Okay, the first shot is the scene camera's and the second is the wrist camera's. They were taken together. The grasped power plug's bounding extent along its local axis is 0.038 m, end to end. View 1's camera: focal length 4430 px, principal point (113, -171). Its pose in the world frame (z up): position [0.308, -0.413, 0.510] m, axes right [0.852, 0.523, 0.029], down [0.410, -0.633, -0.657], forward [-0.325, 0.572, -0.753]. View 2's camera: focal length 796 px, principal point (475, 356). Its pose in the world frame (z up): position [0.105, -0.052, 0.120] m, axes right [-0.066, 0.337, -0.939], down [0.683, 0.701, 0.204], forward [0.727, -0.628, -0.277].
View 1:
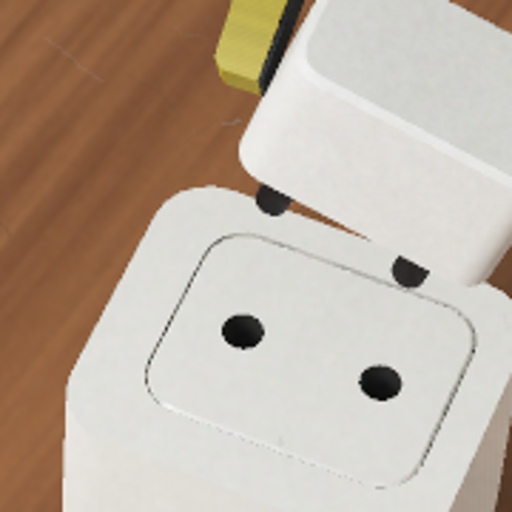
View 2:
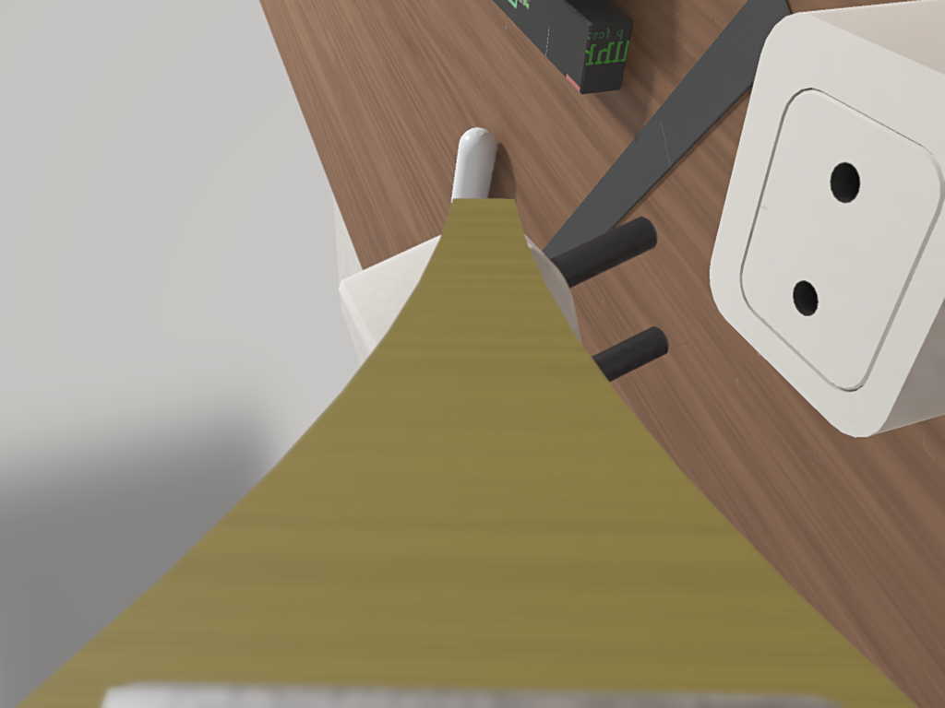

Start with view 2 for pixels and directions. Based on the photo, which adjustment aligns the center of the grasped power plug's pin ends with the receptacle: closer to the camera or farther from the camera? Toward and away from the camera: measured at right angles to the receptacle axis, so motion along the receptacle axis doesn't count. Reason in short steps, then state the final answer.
View 2: tip at (656, 287), receptacle at (823, 243)
View 1: tip at (338, 239), receptacle at (311, 357)
Let g be the gap along the axis, d the offset away from view 2's camera, and s the offset downward in view 2
s ≈ 1.4 mm
In view 2 it looks 21.1 mm out along the axis: 0.76 g + 0.65 d = 21.1
In view 1 it looks 14.7 mm out along the axis: 0.57 g - 0.76 d + 0.31 s = 14.7
Solving: g = 26.7 mm, d = 1.2 mm
Answer: closer
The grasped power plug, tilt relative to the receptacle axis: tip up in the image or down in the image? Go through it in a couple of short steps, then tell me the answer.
Tip at (656, 287)
10 mm back along its center line: (591, 319)
If it were straight, that would be at (589, 301)
The difference has a component of 18.1 px down in the image
At about 7.58 px/mm, that's 18.1 / 7.58 = 2.4 mm
Its rear end leans asin(2.4 / 10) = 14° that way, so its tip points up in the image
Answer: up
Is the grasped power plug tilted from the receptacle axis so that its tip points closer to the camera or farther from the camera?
closer
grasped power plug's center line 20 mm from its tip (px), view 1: (393, 153)
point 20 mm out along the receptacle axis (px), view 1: (321, 266)
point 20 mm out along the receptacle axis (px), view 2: (703, 267)
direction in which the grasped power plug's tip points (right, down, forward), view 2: [0.89, -0.43, 0.14]
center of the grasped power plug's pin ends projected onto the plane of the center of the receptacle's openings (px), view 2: (820, 254)
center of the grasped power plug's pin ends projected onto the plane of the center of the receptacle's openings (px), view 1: (324, 362)
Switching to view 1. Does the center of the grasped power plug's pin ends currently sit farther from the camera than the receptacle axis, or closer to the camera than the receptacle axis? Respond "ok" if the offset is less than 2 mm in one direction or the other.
ok
